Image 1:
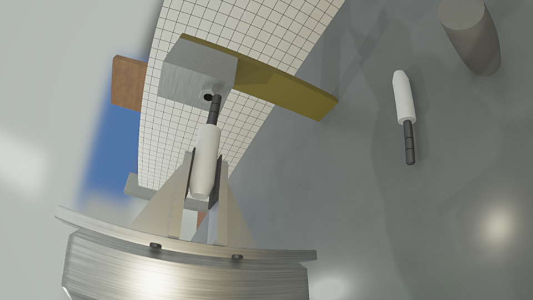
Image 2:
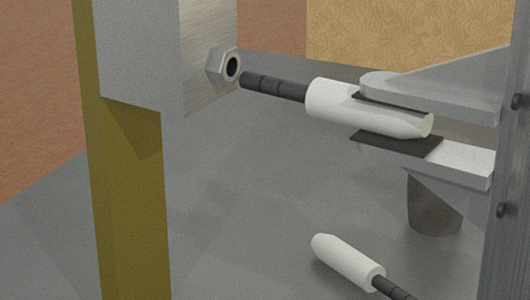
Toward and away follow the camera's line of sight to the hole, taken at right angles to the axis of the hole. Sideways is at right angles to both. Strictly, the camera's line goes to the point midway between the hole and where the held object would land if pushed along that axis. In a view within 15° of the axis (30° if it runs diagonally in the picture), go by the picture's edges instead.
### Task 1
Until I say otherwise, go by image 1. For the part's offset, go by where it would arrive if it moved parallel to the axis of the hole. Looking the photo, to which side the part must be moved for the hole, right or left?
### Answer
Left
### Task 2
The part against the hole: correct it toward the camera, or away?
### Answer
away
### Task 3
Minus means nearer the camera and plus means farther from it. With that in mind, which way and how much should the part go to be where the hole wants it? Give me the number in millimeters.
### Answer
+4 mm
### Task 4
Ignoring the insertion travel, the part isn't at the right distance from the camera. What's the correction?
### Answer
Move it farther from the camera.
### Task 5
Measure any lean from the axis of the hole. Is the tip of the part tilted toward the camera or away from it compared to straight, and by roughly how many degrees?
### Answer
Toward the camera, 2°
